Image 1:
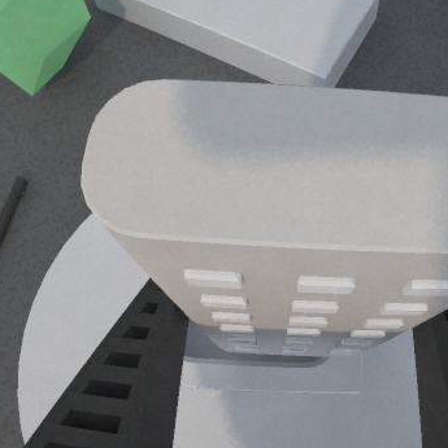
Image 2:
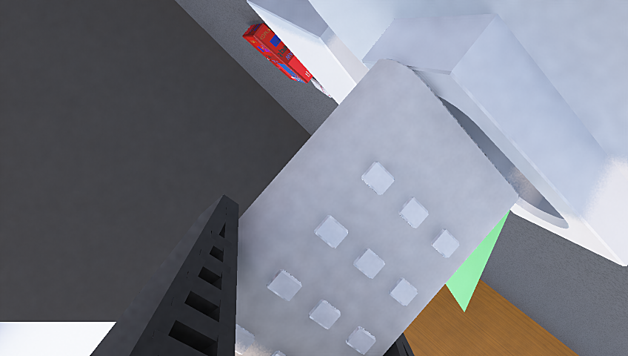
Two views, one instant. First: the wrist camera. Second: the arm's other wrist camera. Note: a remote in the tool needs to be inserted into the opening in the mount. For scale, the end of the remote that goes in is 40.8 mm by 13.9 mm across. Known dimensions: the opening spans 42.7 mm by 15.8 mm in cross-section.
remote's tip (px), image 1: [292, 328]
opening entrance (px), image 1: [248, 330]
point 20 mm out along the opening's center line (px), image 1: [240, 319]
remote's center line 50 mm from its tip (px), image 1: [303, 290]
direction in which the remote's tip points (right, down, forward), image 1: [-0.07, 0.41, 0.91]
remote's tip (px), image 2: [452, 132]
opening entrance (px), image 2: [490, 162]
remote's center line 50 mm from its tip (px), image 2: [280, 329]
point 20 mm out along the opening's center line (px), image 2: [427, 240]
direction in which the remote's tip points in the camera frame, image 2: [0.66, -0.75, 0.01]
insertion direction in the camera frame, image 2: [0.62, -0.78, -0.01]
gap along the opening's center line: 1.1 mm
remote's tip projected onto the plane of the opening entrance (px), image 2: [455, 128]
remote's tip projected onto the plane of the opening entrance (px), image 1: [292, 329]
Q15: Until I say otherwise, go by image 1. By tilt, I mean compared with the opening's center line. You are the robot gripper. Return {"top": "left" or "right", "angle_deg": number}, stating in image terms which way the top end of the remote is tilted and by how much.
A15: {"top": "right", "angle_deg": 2.8}
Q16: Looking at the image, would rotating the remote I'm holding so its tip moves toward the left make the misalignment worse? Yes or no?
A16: Yes
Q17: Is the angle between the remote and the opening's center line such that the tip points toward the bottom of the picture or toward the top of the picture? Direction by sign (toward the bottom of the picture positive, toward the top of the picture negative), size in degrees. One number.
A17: 0.0
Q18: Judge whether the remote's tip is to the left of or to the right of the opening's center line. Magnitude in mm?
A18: right, 11.2 mm
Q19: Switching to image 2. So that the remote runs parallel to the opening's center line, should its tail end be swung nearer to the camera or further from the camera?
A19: further
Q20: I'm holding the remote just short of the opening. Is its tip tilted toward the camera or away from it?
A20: Away from the camera.
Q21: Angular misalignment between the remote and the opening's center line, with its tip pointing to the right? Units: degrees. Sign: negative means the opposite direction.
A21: +2.3
